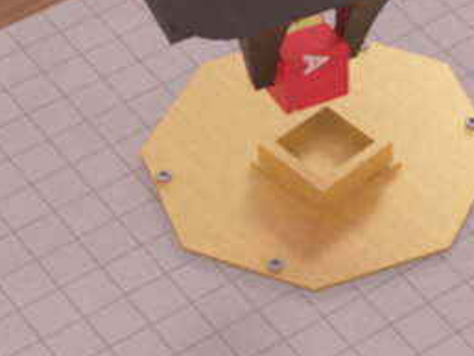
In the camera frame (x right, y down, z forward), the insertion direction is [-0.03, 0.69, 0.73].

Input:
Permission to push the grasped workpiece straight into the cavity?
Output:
Not yet. Swing the grasped workpiece's back end 6° nearer to the camera, pivoting on its bottom. Roll it 16° anticlockwise, as seen from its back end. Shift the grasped workpiece 6.3 mm to the right and 2.4 mm nearer to the camera. Then push it straight in.
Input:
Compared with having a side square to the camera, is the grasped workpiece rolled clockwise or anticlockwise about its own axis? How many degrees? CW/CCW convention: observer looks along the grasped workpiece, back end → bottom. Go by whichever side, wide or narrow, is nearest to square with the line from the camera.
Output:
25° anticlockwise
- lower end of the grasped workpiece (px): (302, 88)
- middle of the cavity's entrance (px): (324, 141)
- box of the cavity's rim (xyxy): [273, 105, 376, 178]
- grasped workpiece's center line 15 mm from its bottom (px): (300, 50)
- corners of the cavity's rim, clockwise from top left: (273, 141), (326, 105), (376, 141), (323, 178)
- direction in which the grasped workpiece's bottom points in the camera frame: [-0.03, 0.76, 0.65]
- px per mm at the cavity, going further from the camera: 2.2
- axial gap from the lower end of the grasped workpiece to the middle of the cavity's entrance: 22.1 mm
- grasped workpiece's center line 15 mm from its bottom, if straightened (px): (300, 53)
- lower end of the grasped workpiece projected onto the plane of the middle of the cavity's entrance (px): (305, 137)
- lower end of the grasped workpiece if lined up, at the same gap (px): (322, 92)
